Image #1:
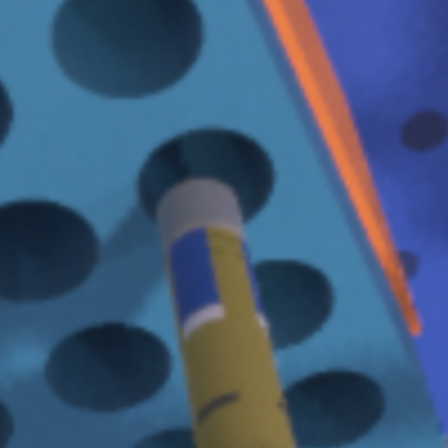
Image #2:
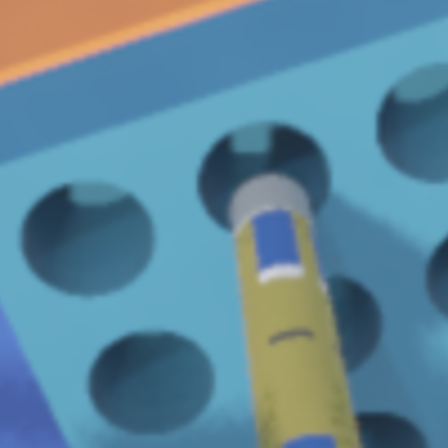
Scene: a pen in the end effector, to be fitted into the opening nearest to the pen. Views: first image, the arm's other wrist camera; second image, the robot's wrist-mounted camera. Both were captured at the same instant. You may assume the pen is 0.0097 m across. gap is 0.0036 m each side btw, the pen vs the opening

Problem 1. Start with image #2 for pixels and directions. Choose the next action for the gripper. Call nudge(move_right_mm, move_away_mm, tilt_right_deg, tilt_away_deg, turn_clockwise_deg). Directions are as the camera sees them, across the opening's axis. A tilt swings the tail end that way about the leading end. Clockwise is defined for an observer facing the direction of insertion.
nudge(-0.1, -1.6, 0, 0, 0)
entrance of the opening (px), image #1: [206, 183]
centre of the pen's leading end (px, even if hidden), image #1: [196, 205]
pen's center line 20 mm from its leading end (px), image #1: [220, 320]
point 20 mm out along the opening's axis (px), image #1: [229, 295]
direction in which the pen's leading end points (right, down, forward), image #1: [-0.20, -0.66, 0.72]
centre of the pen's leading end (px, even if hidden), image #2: [269, 206]
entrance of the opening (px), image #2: [264, 181]
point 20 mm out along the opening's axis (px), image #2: [278, 264]
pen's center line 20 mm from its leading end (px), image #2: [283, 291]
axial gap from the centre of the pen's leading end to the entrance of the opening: 4 mm
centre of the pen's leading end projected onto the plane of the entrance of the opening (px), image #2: [267, 193]
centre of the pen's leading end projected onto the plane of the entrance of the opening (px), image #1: [193, 187]
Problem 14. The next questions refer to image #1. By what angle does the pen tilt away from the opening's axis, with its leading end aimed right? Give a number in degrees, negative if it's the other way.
0
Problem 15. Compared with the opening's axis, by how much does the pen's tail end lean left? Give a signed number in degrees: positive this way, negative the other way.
0
